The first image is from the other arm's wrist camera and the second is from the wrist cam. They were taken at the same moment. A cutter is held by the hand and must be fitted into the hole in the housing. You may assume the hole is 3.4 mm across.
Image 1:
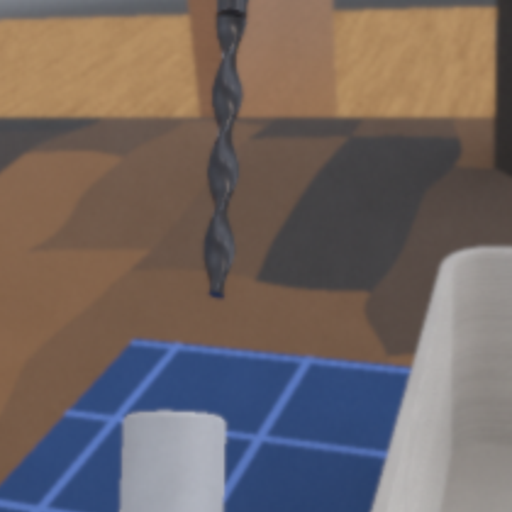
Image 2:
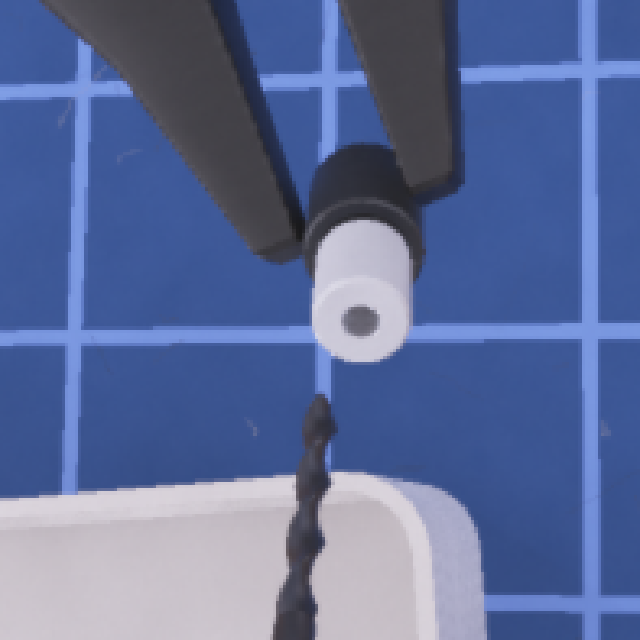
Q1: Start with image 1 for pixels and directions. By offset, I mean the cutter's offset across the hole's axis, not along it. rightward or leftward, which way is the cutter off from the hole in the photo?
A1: rightward
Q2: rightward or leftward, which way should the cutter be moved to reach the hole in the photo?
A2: leftward
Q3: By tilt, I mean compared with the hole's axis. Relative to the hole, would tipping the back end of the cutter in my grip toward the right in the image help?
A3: No
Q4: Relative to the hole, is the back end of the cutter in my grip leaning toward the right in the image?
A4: Yes
